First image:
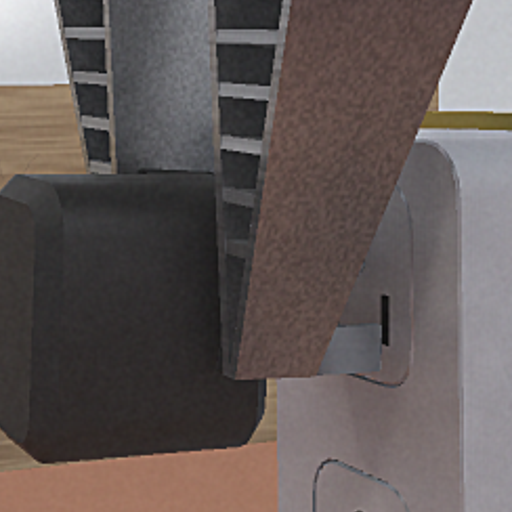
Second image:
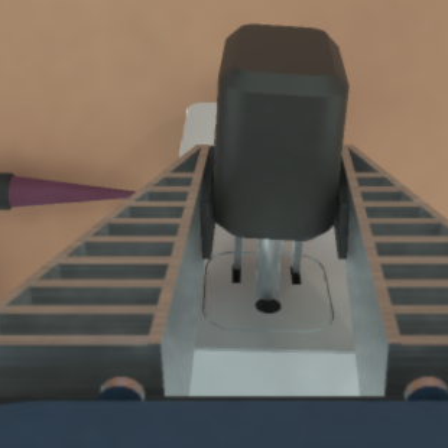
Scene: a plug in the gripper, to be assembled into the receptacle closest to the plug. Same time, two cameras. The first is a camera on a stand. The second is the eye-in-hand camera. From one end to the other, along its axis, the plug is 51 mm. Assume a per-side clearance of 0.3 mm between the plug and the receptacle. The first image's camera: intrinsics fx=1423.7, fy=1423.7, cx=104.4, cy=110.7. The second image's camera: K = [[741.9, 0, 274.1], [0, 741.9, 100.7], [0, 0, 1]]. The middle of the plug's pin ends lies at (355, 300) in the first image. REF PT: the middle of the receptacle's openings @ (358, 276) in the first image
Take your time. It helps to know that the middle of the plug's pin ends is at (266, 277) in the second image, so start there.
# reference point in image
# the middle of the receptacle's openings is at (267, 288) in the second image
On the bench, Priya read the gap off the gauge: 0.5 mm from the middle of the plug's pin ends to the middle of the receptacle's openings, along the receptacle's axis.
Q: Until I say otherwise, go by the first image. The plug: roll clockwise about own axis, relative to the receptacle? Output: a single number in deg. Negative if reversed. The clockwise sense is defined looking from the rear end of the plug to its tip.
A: 3
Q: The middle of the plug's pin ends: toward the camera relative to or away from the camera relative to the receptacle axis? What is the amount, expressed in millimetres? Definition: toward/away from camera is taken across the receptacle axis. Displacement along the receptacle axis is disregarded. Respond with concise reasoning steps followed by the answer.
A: The first image: tip at (355, 300), receptacle at (358, 276)
The second image: tip at (266, 277), receptacle at (267, 288)
Let g be the gap along the axis, d the offset away from the first image's camera, and s the offset downward in the first image
s ≈ 3.3 mm
In the first image it looks 0.7 mm out along the axis: 0.84 g + 0.54 d - 0.01 s = 0.7
In the second image it looks -0.3 mm across the axis (right is positive): 0.97 d - 0.25 s = -0.3
Solving: g = 0.5 mm, d = 0.5 mm
=> 0.5 mm away
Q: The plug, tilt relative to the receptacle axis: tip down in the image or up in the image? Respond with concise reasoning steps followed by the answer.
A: Tip at (355, 300)
50 mm back along its center line: (15, 315)
If it were straight, that would be at (15, 330)
The difference has a component of 14.7 px up in the image
At about 8.05 px/mm, that's 14.7 / 8.05 = 1.8 mm
Its rear end leans asin(1.8 / 50) = 2° that way, so its tip points down in the image
=> down
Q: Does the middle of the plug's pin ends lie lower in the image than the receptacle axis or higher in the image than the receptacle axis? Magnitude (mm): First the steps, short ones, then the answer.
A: Tip at (355, 300), receptacle at (358, 276)
Gap along the axis ≈ 0.5 mm
Pushed straight in, it lands at (359, 300)
Its miss has a component of 23.8 px down in the image
Scale that way ≈ 7.26 px/mm
Offset = 23.8 / 7.26 = 3.3 mm
=> 3.3 mm lower
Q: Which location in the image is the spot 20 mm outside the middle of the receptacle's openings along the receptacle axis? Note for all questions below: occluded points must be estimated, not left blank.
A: (231, 286)
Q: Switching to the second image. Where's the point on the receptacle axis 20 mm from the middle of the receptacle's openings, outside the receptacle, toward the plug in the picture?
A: (273, 202)
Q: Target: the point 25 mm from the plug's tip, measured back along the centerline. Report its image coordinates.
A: (274, 172)
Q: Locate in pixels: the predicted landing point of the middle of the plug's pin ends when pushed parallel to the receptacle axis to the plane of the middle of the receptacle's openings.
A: (266, 279)
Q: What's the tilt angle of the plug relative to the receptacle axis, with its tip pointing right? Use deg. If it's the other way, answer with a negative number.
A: 0
